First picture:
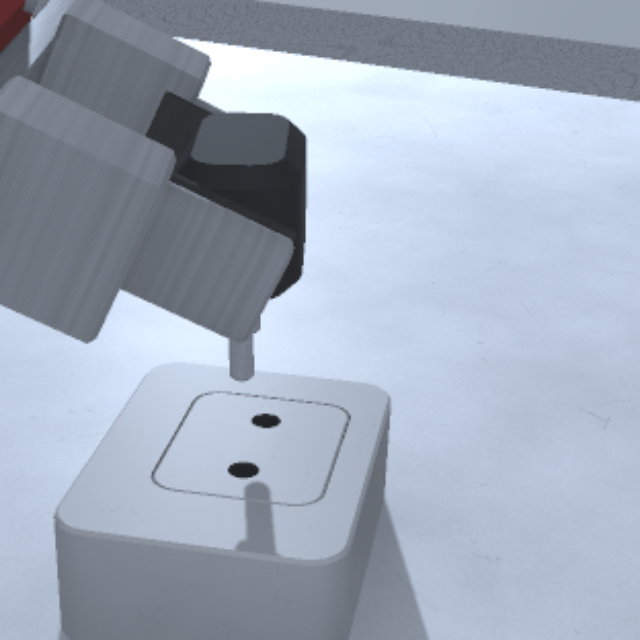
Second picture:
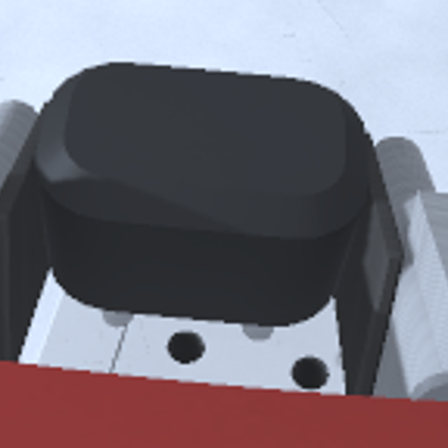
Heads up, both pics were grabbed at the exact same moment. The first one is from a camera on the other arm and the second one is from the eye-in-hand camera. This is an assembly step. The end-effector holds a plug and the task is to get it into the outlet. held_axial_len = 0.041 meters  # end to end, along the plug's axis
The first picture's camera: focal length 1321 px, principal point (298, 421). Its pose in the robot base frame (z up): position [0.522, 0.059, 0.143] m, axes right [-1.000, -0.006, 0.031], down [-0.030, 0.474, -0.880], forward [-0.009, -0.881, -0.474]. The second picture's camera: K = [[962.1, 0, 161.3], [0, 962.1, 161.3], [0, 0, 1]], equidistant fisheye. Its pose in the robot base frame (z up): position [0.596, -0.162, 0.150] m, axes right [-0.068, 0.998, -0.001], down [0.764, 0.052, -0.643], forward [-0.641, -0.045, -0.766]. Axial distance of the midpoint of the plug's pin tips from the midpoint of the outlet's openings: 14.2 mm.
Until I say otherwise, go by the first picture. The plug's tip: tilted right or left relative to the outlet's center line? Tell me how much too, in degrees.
2 deg right

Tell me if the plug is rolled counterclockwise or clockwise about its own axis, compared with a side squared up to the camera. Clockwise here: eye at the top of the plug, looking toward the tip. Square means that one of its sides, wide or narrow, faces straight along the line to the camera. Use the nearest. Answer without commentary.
clockwise

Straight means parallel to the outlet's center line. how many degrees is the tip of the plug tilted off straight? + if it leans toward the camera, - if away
-2°

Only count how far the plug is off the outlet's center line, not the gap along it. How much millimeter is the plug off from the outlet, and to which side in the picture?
2.0 mm to the left

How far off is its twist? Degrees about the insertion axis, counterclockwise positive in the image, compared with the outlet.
+9

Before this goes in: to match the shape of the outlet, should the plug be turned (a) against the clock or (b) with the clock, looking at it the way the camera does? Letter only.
b

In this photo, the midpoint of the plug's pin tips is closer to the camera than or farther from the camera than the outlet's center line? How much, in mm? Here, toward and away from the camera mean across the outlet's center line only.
9.2 mm farther

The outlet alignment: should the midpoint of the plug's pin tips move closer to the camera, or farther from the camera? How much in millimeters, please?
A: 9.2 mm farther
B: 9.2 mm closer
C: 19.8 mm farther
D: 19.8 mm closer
B
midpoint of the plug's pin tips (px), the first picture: (245, 352)
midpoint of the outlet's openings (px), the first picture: (255, 444)
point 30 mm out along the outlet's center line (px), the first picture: (257, 293)
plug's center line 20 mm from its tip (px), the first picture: (244, 252)
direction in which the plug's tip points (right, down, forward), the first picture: [0.00, 0.87, 0.50]
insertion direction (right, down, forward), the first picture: [-0.03, 0.88, 0.47]
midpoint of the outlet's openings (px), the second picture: (247, 360)
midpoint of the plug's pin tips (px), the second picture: (187, 322)
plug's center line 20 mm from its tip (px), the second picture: (195, 240)
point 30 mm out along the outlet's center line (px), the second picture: (265, 245)
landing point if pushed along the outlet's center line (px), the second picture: (185, 370)
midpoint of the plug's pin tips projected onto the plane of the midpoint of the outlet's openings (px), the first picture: (244, 420)

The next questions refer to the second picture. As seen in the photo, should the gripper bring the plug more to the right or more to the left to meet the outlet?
It should bring it more to the right.

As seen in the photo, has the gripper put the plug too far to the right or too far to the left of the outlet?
It has put it too far to the left.
